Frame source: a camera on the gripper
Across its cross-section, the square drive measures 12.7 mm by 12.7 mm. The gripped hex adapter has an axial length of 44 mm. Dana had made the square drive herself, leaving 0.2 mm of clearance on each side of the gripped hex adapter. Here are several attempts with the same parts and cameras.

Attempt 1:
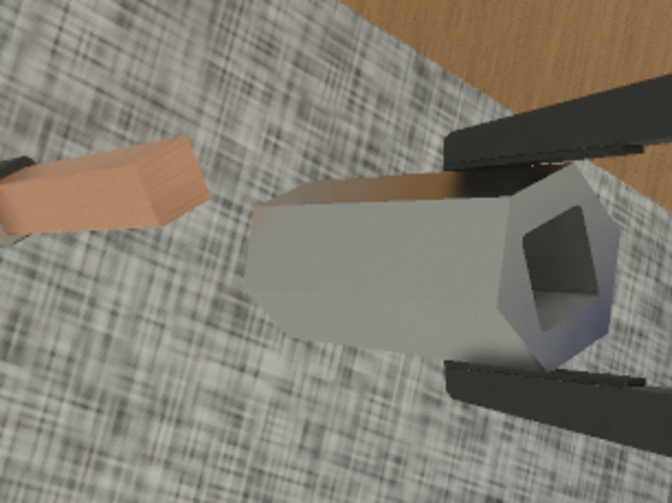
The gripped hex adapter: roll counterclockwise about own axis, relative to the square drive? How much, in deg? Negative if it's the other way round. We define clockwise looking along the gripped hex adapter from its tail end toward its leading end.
-6
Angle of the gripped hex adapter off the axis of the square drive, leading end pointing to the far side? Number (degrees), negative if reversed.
0
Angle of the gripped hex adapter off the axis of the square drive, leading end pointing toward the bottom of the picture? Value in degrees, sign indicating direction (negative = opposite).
-1
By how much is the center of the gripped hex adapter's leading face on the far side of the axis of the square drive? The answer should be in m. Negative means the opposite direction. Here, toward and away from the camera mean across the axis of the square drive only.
0.0162
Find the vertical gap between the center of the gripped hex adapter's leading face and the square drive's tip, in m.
0.0121 m

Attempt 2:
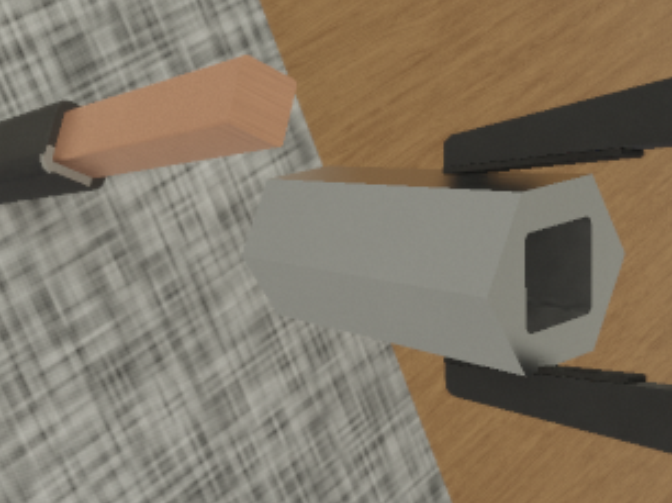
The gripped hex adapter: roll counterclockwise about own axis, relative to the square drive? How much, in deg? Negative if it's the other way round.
29
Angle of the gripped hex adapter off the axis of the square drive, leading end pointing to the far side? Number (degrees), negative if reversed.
1
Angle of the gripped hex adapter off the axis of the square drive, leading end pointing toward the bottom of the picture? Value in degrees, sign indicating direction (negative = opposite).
-7
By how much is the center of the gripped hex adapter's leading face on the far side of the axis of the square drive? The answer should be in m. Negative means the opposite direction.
0.0032
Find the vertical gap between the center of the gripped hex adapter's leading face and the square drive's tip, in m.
0.0018 m

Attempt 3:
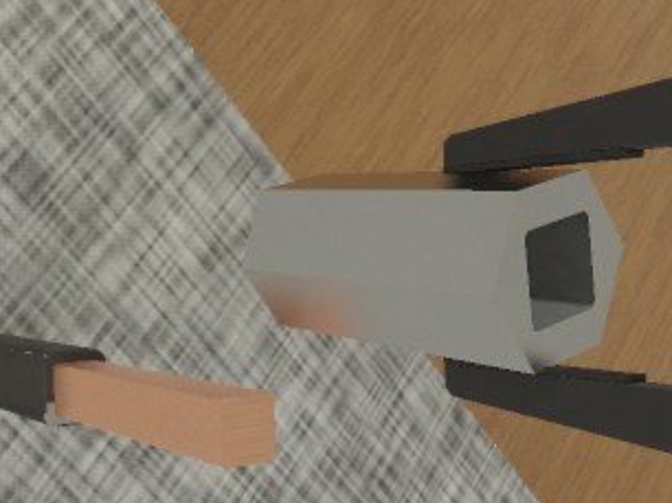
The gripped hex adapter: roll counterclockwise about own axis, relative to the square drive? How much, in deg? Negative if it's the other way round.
12
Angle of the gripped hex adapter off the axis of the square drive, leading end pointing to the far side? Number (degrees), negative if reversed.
-1
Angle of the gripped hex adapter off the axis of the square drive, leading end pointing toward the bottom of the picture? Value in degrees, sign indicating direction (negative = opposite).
-5
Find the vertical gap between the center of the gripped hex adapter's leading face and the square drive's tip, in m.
0.0111 m

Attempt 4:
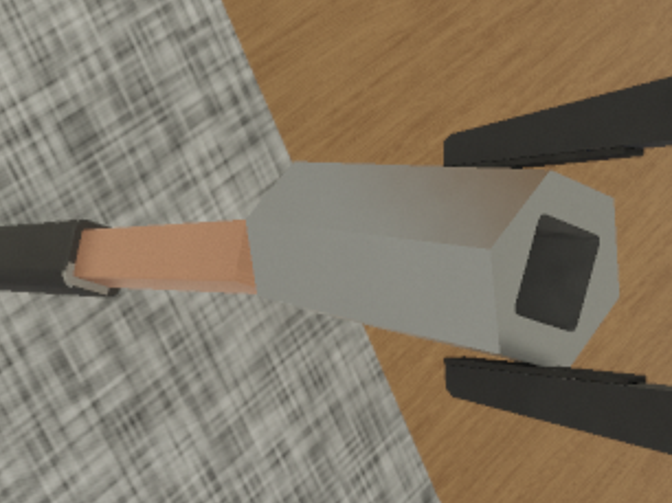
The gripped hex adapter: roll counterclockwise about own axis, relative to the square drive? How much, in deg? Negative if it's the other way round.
1
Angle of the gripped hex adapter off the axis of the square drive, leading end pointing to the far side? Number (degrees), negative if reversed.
2
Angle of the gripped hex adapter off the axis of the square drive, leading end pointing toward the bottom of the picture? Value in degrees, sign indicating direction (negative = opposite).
-7
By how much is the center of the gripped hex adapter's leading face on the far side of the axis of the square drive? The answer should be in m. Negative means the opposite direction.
-0.0095
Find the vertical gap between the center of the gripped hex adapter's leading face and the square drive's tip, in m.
0.0194 m

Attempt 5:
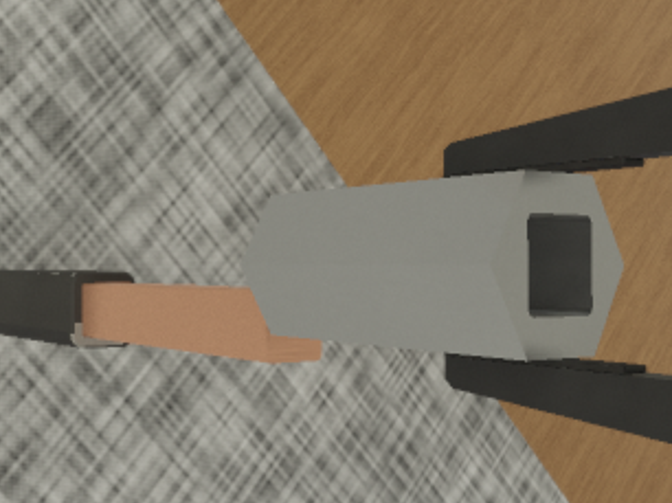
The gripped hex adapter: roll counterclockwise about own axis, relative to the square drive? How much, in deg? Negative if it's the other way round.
0
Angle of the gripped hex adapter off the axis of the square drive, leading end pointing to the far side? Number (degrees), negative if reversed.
0
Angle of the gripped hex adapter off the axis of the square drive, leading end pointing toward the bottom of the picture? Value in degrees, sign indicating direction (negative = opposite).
0
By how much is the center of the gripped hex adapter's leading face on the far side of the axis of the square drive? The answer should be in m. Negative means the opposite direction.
-0.0009
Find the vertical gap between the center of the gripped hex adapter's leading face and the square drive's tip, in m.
0.0018 m

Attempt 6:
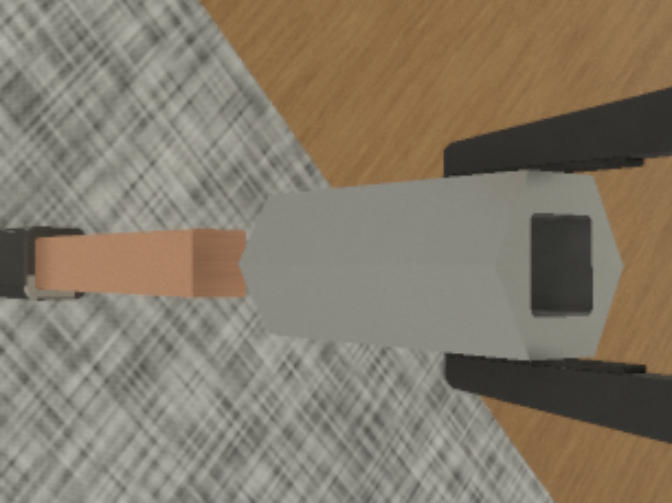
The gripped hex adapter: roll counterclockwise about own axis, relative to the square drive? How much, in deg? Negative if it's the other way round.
0
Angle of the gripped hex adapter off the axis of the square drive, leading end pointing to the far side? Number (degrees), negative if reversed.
-1
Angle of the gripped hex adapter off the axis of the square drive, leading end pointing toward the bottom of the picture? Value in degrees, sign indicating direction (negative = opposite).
0
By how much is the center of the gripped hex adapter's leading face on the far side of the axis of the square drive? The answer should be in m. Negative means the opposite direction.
0.0046
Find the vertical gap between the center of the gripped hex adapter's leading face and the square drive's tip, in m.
0.0145 m
